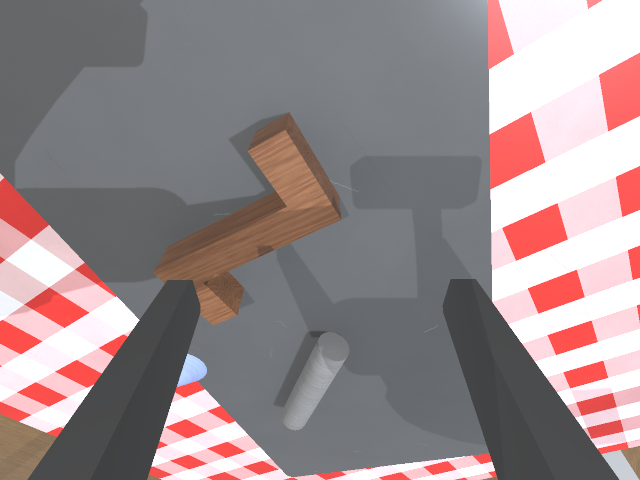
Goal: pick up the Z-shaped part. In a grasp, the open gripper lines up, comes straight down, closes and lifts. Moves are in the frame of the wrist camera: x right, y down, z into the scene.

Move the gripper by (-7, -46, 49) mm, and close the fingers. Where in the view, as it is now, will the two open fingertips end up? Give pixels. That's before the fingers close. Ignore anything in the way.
(218, 179) and (392, 178)

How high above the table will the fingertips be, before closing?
16 mm

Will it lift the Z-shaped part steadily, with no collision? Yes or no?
Yes

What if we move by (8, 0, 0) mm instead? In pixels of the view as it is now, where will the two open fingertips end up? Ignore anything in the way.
(220, 293) and (470, 292)

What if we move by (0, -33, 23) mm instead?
(217, 201) and (425, 200)

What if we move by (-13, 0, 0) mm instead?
(157, 293) and (407, 292)

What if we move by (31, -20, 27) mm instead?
(295, 235) and (497, 234)

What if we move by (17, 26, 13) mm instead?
(254, 357) and (478, 357)

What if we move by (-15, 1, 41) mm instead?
(195, 281) and (379, 281)

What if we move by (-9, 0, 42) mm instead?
(209, 279) and (391, 278)

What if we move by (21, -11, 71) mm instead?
(284, 252) and (438, 251)
